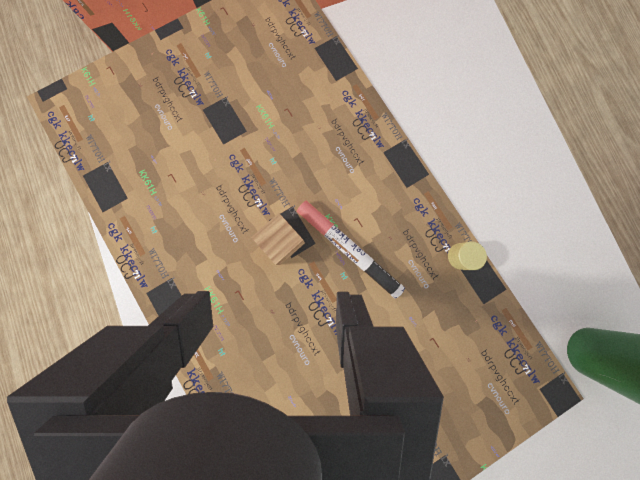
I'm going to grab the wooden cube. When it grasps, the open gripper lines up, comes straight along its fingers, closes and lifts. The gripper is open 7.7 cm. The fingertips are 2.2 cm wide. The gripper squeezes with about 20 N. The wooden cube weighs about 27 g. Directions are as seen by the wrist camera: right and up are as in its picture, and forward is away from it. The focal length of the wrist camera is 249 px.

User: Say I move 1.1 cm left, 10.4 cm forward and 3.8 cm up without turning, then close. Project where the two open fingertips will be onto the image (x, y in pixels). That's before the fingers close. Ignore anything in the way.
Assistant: (244, 245) and (319, 245)

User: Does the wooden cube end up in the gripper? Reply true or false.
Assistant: true
